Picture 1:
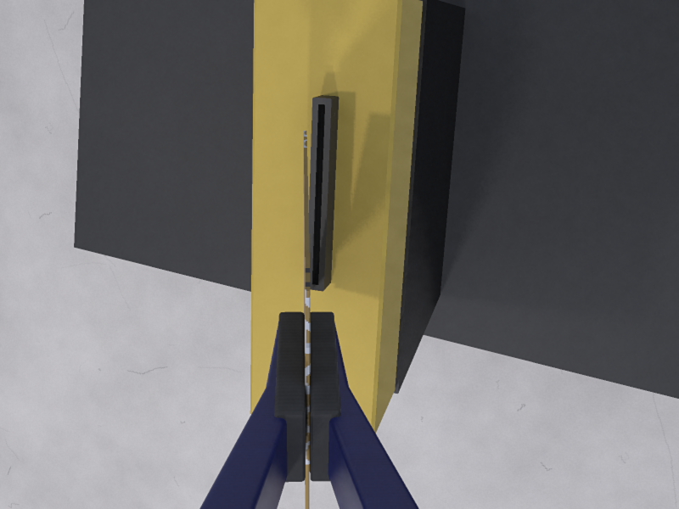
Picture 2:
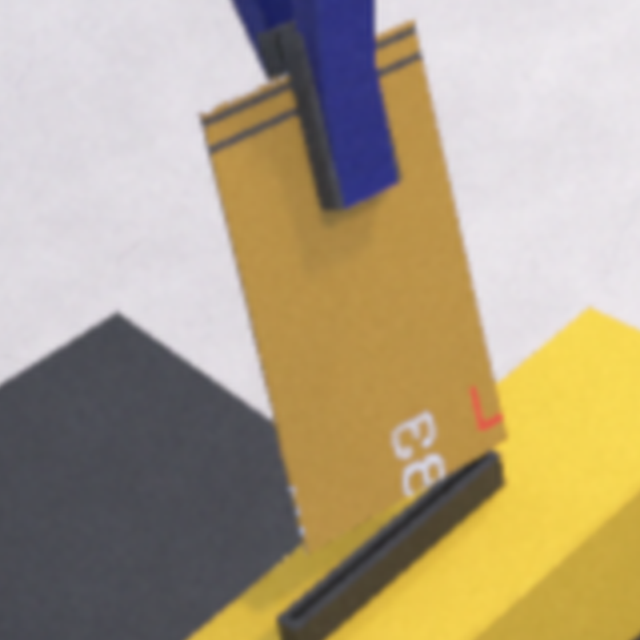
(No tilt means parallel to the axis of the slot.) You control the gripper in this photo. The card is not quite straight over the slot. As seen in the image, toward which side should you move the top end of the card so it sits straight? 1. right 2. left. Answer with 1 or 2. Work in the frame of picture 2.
1
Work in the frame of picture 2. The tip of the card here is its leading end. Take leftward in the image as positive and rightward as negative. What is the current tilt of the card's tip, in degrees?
-3°
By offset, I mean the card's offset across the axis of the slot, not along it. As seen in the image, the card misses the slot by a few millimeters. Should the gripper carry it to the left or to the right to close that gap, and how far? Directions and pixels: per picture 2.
To the left, 5 mm
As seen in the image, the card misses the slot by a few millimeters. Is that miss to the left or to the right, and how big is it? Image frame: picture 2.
To the right, 5 mm
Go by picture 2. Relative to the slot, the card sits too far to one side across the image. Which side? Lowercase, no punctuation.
right
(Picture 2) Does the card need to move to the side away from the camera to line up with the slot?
No
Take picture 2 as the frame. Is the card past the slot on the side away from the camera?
Yes
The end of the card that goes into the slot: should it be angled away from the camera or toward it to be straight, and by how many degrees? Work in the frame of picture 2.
Away from the camera, 21°
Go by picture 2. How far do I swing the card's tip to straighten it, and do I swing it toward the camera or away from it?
21°, away from the camera
